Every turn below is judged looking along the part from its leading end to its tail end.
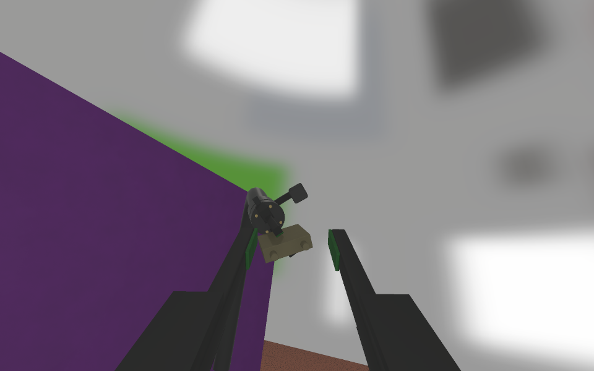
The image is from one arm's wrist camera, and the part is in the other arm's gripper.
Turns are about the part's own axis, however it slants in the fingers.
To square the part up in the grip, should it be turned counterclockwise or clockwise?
counterclockwise
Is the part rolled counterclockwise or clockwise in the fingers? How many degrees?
clockwise, 18.5 deg
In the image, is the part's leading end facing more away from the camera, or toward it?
toward
